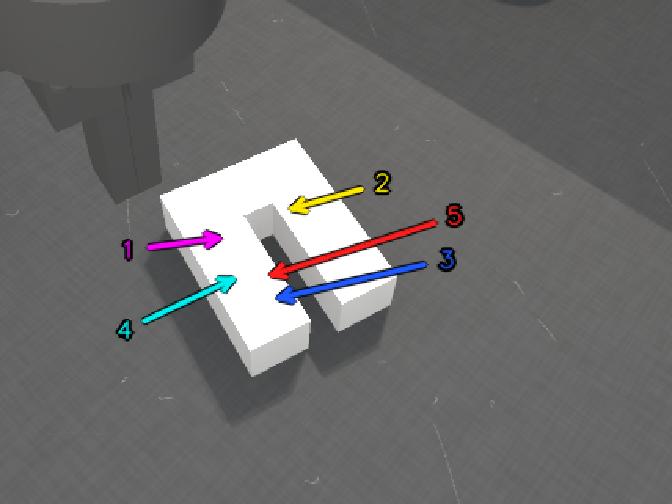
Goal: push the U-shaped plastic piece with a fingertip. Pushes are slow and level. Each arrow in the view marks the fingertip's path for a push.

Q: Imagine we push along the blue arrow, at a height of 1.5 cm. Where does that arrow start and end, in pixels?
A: From (424, 264) to (279, 298)

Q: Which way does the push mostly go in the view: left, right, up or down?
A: left

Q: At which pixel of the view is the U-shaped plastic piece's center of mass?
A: (272, 246)

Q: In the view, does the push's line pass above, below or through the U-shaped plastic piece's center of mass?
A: Below it

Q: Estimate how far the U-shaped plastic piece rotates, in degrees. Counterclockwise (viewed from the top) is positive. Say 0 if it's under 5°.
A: -38
